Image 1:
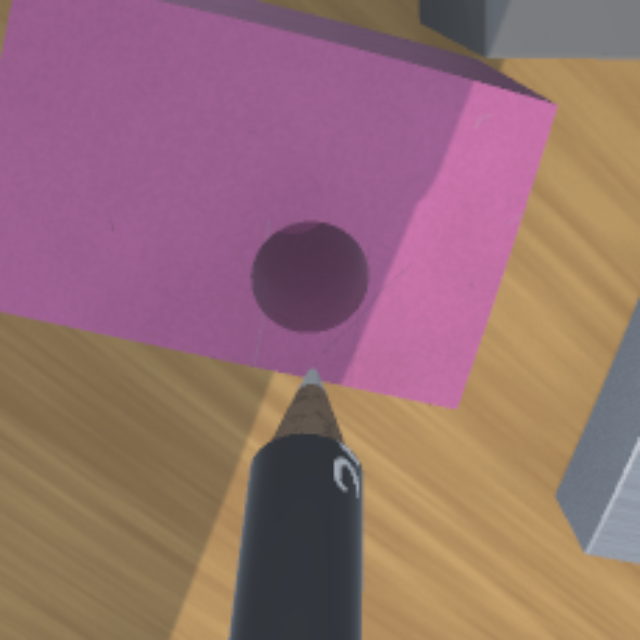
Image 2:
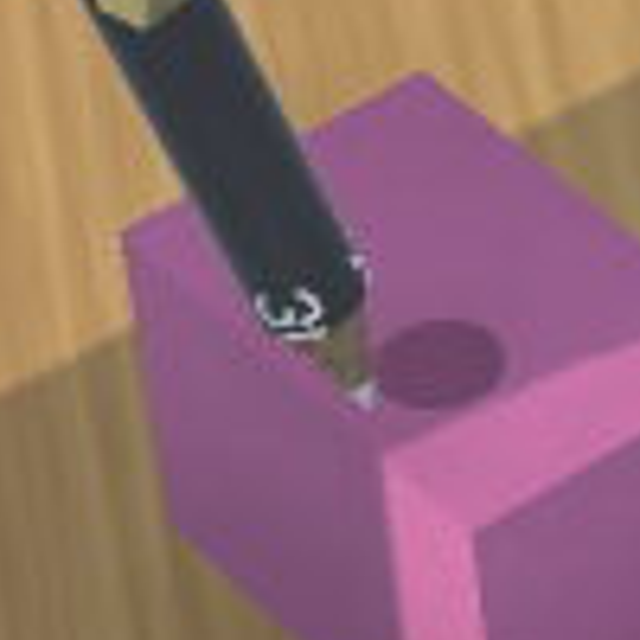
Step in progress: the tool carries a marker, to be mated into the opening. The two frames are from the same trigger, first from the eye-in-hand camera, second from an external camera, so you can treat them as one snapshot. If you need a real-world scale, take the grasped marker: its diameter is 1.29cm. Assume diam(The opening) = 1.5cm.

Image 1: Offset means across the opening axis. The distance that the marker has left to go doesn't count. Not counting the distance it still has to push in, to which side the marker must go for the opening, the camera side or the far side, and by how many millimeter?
To the camera side, 11.5 mm.
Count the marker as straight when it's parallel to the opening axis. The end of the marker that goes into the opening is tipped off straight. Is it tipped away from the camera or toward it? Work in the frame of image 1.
toward
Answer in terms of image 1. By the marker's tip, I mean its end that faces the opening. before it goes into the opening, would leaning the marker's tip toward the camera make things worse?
yes
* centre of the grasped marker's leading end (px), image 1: (312, 372)
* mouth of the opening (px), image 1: (310, 278)
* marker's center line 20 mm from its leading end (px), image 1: (305, 482)
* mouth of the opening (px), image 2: (439, 364)
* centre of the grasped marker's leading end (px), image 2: (369, 403)
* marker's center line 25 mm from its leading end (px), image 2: (291, 256)
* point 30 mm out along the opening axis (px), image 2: (412, 154)
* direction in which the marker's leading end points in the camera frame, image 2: [0.27, 0.66, 0.70]
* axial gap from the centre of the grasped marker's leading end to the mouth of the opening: 3.2 mm
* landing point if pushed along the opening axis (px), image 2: (372, 424)
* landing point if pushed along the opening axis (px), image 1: (311, 362)
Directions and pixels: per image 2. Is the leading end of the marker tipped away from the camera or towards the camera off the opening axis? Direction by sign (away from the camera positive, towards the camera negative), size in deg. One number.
5.7
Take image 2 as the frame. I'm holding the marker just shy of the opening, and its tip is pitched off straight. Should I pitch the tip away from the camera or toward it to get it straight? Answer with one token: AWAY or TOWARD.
TOWARD
